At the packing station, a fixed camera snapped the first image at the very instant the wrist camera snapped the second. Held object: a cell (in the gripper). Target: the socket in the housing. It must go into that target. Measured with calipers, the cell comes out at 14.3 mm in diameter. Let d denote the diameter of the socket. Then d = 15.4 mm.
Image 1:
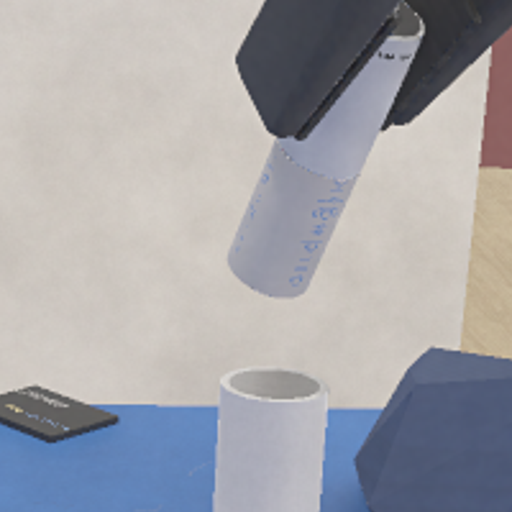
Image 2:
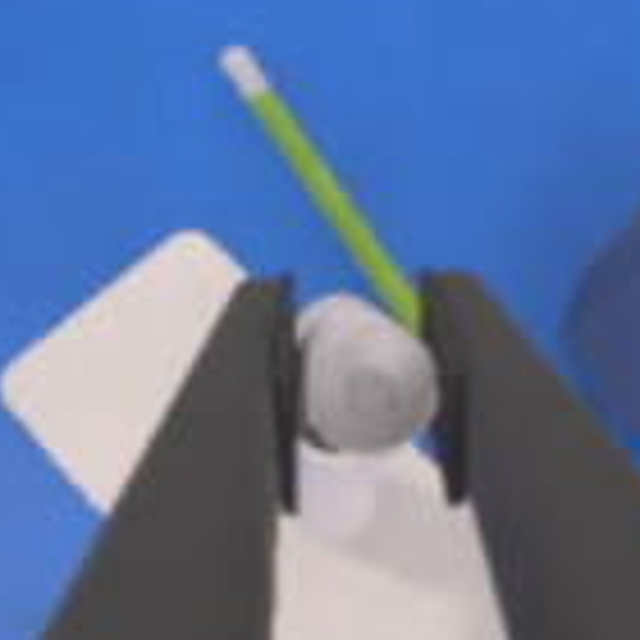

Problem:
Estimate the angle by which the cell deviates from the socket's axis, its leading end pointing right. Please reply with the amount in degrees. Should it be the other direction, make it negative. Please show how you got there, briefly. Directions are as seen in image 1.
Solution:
Leading end at (267, 271)
30 mm back along its center line: (332, 122)
If it were straight, that would be at (278, 87)
The difference has a component of 55.5 px right
At about 6.39 px/mm, that's 55.5 / 6.39 = 8.7 mm
Its back end leans asin(8.7 / 30) = 17° that way, so its leading end points left
So: -17
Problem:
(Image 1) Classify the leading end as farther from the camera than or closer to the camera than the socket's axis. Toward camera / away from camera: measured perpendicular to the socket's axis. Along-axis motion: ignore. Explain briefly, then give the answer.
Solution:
Image 1: leading end at (267, 271), socket at (274, 384)
Image 2: leading end at (339, 344), socket at (337, 407)
Let g be the gap along the axis, d the offset away from image 1's camera, and s the offset to the right in image 1
s ≈ -2.4 mm
In image 1 it looks 18.3 mm out along the axis: 0.95 g + 0.32 d = 18.3
In image 2 it looks 9.1 mm out along the axis: 0.29 g + 0.81 d - 0.51 s = 9.1
Solving: g = 18.2 mm, d = 3.2 mm
So: Farther
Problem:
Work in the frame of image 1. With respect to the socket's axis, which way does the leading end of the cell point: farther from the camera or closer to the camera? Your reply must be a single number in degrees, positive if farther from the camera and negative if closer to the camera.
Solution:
20
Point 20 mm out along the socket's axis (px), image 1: (282, 267)
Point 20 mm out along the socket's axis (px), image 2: (340, 365)
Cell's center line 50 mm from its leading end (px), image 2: (370, 390)
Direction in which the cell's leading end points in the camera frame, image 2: [-0.13, 0.00, 0.99]
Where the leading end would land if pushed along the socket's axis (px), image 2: (337, 383)
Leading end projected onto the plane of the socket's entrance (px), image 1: (260, 377)
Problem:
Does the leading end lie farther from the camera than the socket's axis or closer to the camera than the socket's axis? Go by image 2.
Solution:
Farther
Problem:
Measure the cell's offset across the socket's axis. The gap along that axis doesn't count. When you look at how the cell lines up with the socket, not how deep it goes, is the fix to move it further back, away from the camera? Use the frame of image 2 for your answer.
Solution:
No
